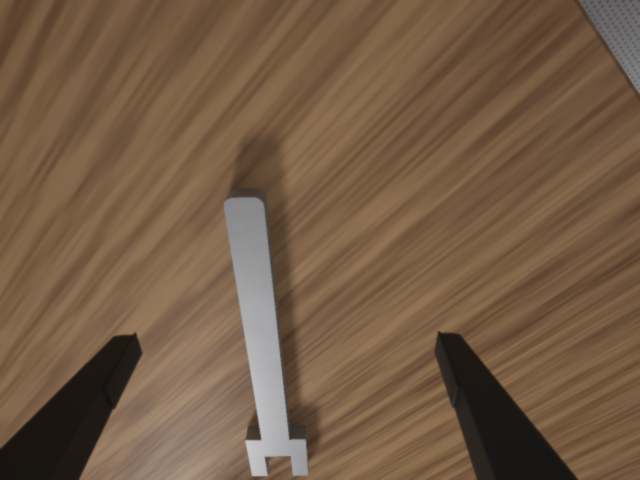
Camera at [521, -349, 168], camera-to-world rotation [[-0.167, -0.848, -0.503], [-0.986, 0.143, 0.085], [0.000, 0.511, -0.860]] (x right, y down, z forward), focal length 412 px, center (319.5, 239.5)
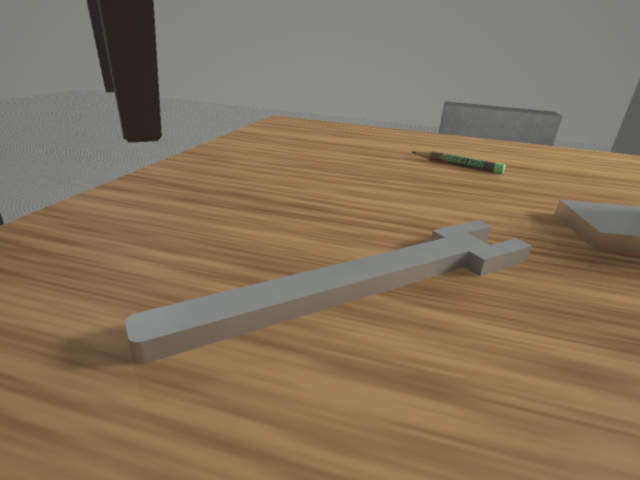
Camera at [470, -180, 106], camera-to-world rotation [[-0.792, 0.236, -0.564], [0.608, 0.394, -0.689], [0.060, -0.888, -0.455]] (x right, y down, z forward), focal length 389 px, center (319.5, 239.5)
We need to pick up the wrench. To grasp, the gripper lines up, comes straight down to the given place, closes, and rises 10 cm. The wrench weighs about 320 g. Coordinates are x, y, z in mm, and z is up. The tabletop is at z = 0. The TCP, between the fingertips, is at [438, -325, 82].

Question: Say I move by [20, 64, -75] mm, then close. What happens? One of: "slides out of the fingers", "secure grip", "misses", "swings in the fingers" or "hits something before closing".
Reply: hits something before closing

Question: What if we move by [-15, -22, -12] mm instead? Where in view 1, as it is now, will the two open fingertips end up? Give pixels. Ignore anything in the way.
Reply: [234, 341] and [495, 340]

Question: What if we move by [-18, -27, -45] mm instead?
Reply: [263, 285] and [477, 284]

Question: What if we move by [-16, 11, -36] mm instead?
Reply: [162, 309] and [384, 308]

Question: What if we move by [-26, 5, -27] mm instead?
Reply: [181, 341] and [407, 340]

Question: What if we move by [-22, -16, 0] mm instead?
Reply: [214, 387] and [488, 385]

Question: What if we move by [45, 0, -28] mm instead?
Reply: [115, 160] and [408, 157]

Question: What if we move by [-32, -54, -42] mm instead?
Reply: [335, 308] and [546, 307]
